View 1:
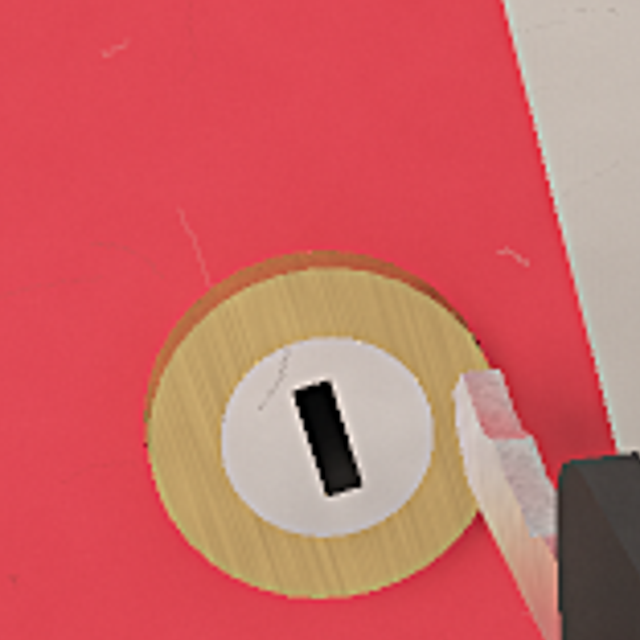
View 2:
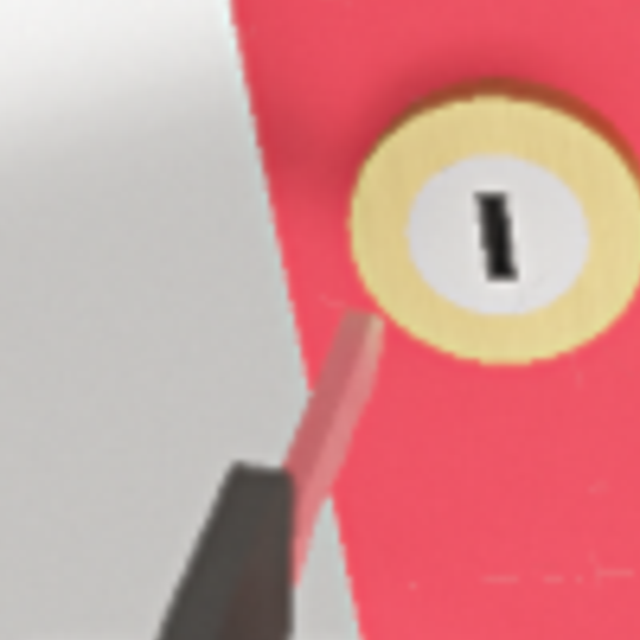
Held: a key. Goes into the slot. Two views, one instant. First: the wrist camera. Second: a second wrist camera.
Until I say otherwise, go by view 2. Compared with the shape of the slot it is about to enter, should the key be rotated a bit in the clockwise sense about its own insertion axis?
No

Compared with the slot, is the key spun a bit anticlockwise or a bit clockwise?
clockwise

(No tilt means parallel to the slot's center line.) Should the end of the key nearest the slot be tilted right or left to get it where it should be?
left

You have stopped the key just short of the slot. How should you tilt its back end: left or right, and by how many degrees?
Right, 2°

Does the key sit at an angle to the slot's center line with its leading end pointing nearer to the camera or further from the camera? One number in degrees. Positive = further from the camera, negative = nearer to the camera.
1

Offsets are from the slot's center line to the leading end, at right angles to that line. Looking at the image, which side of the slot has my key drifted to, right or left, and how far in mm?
Left, 7 mm

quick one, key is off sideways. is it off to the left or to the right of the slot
to the left

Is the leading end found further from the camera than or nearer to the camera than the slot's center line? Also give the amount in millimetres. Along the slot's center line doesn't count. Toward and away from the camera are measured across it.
6 mm further

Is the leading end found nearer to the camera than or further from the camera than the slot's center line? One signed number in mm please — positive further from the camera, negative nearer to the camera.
6
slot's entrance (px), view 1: [328, 438]
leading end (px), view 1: [473, 405]
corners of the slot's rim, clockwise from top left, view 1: [291, 390], [329, 379], [363, 485], [326, 497]
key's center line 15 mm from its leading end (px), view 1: [529, 513]
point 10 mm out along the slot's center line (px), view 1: [350, 505]
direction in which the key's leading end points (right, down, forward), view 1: [-0.27, -0.55, 0.79]
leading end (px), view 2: [367, 330]
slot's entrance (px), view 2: [496, 237]
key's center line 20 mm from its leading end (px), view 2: [303, 494]
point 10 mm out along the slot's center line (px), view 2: [475, 314]
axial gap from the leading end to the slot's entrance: 7 mm
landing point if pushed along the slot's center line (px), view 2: [385, 274]
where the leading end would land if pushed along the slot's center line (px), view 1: [452, 359]

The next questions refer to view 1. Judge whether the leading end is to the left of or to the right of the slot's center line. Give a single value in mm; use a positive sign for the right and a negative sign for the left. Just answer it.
9

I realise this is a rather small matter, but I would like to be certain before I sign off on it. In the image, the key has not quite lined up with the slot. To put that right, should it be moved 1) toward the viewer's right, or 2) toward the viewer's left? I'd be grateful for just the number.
2

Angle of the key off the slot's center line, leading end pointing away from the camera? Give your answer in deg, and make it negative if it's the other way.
-2

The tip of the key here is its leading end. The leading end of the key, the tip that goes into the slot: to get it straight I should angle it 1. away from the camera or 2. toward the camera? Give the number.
1

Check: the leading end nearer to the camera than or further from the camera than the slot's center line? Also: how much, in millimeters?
2 mm nearer
